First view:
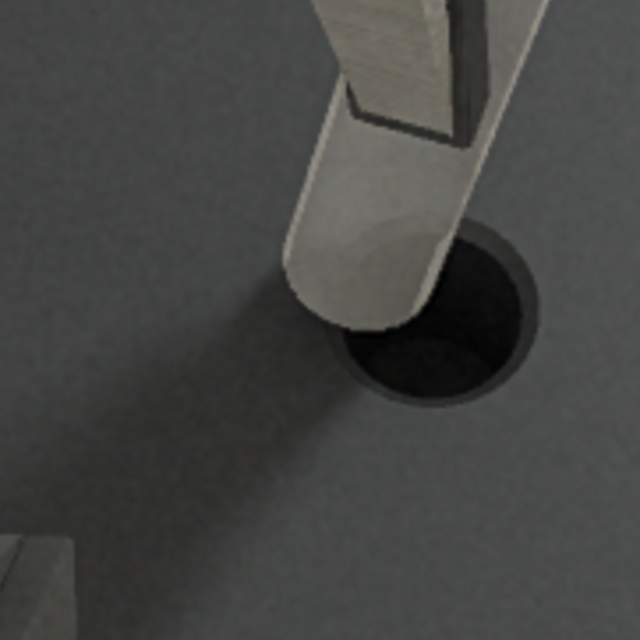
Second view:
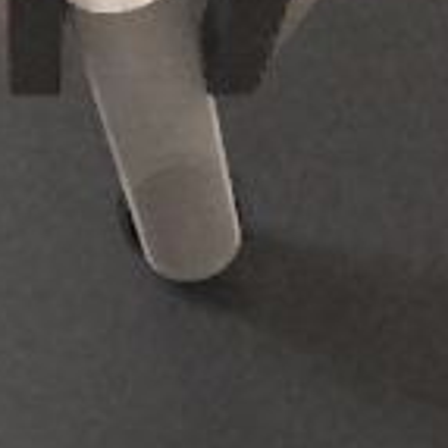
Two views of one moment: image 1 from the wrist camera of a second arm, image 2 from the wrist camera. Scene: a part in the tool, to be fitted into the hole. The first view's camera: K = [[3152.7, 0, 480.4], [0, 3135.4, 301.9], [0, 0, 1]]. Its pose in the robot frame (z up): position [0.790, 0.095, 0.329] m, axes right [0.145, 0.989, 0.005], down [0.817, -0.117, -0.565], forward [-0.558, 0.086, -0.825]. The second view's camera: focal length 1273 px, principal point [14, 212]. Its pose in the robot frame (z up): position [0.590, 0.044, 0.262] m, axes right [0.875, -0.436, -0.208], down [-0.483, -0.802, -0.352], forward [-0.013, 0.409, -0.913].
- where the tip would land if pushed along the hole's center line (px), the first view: [356, 289]
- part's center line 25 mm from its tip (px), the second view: [168, 149]
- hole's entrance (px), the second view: [184, 210]
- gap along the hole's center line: 5 mm

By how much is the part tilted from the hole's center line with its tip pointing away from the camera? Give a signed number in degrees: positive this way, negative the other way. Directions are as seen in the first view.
-8

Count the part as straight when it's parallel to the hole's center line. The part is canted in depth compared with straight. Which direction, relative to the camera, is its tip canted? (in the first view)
Toward the camera

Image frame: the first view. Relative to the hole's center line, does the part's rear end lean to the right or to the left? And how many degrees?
right, 11 deg

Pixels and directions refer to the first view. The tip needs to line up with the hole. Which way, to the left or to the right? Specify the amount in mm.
right, 8 mm

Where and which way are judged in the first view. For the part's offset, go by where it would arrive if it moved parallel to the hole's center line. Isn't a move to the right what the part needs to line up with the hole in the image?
Yes
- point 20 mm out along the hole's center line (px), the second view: [192, 152]
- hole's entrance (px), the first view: [431, 308]

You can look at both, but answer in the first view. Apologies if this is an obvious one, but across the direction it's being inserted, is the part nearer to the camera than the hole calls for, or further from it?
further

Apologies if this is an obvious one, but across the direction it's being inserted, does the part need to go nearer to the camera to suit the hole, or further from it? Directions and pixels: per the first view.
nearer
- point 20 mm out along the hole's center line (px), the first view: [436, 220]
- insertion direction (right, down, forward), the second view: [0.06, 0.43, 0.90]
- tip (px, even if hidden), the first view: [356, 270]
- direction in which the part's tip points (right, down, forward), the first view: [-0.23, 0.53, 0.82]
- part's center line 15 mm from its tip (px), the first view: [387, 186]
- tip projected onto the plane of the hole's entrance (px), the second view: [190, 254]
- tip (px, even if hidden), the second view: [192, 242]

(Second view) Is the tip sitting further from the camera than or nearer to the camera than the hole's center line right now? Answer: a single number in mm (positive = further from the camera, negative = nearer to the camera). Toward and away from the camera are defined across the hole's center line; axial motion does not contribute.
-8
